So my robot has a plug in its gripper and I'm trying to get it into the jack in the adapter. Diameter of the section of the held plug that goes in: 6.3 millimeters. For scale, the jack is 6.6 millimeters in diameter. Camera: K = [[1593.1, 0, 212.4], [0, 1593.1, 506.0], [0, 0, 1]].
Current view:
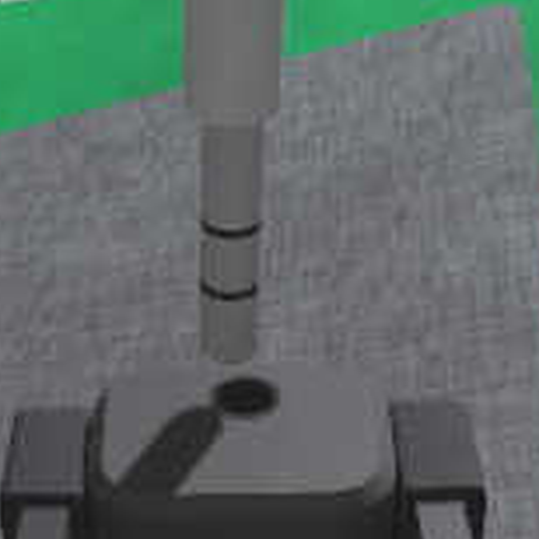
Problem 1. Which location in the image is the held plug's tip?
(228, 353)
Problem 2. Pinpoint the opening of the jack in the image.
(244, 397)
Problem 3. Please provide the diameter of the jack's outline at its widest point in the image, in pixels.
59
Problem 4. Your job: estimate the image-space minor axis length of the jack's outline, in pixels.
36
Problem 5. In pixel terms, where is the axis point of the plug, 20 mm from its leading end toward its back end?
(231, 193)
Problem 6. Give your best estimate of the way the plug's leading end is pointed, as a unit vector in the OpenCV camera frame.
[-0.01, 0.76, 0.65]
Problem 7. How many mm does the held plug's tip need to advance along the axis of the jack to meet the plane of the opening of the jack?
4.2 mm
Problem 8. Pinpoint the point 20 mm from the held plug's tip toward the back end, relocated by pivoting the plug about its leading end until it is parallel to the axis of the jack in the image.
(225, 195)
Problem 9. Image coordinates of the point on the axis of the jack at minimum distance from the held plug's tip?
(244, 366)
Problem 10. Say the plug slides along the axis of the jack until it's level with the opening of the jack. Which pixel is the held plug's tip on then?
(229, 383)
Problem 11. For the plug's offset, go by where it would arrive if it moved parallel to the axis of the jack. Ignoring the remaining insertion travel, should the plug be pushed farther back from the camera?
No.
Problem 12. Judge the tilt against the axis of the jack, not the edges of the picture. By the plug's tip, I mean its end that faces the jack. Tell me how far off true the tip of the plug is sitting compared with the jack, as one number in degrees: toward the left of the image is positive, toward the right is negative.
2°
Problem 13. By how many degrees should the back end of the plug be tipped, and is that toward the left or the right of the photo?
2°, toward the left.
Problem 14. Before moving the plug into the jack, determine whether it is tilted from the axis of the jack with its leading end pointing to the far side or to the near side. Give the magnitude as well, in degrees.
1° to the near side
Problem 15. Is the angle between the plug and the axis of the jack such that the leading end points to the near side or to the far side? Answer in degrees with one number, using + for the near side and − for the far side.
1
